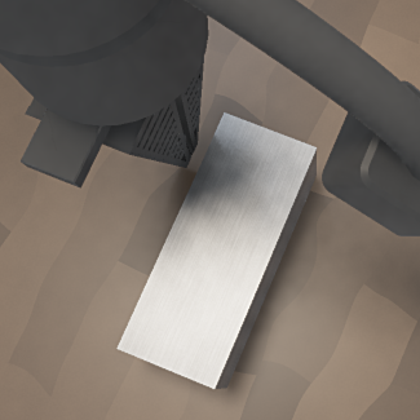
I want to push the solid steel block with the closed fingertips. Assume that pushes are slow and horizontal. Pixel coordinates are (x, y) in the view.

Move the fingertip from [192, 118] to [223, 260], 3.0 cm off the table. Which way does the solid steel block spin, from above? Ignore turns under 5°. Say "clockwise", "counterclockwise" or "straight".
clockwise
